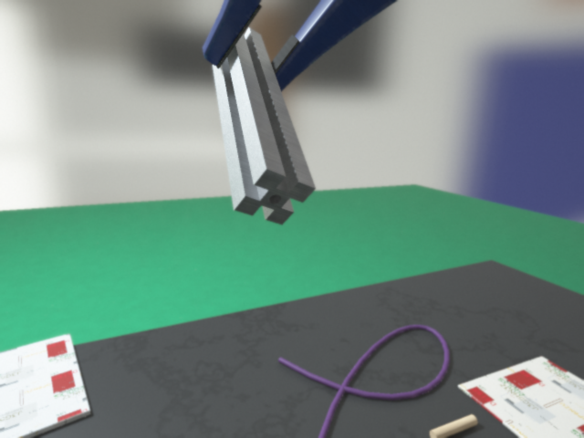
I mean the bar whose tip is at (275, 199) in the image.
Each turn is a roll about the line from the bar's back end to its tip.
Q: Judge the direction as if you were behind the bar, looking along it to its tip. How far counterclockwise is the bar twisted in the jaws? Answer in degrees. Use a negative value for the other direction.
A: -7
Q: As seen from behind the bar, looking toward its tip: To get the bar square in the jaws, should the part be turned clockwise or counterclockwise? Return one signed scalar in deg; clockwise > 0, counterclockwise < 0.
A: -7
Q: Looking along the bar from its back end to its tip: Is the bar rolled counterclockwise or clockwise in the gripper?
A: clockwise
